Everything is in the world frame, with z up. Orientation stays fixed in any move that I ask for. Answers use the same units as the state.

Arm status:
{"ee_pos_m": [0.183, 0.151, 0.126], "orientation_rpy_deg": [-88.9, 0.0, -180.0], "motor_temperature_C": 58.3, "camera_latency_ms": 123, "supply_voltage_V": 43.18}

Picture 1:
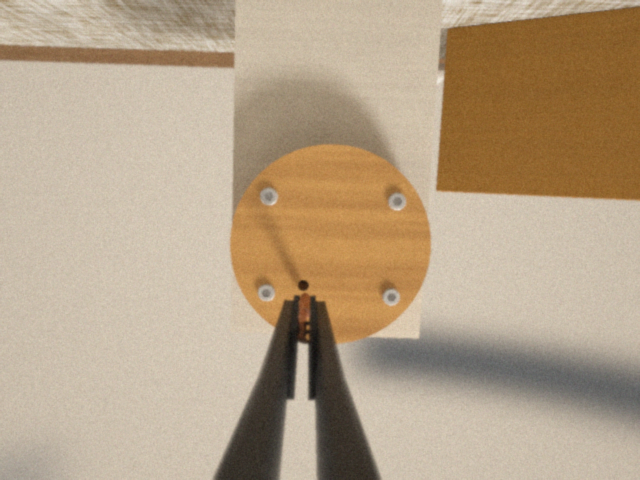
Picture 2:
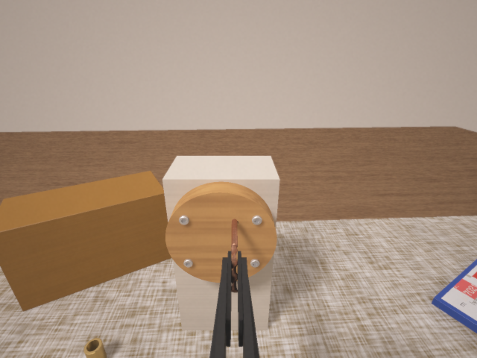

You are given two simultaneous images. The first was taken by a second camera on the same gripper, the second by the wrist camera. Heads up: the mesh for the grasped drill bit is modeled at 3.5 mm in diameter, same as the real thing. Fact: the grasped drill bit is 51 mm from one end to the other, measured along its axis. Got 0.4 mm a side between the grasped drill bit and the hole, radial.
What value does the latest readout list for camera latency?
123 ms
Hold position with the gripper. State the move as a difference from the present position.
[0.000, 0.000, 0.000]
